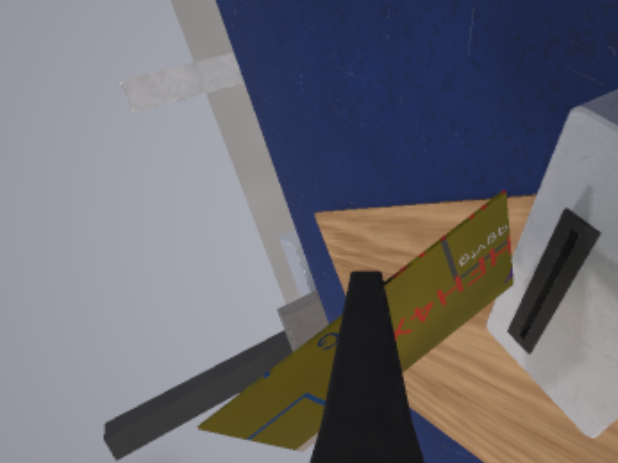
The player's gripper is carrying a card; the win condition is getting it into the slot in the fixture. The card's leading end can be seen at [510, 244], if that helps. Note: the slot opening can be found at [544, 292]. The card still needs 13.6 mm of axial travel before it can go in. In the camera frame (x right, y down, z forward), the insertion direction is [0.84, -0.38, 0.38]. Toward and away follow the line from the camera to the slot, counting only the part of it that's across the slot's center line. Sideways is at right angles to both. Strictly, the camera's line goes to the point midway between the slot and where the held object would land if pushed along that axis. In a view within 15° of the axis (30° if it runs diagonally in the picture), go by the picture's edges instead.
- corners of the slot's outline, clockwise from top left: [571, 229], [578, 235], [523, 339], [518, 334]
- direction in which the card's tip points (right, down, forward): [0.80, -0.60, 0.08]
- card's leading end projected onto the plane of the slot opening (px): [543, 226]
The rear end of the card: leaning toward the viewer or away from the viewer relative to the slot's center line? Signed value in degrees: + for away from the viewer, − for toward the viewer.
21
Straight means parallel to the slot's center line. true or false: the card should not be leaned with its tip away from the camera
false
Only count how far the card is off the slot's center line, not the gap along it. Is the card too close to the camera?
Yes.
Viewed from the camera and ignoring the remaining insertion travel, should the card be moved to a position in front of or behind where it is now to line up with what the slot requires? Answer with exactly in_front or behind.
behind
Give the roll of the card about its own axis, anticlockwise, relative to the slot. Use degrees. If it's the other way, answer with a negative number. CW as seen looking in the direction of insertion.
0
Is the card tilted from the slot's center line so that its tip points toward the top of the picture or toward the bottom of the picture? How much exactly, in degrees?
up, 7°
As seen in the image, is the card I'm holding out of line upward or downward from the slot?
upward
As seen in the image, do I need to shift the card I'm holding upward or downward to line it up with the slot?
downward
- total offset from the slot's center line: 24 mm
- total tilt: 22°
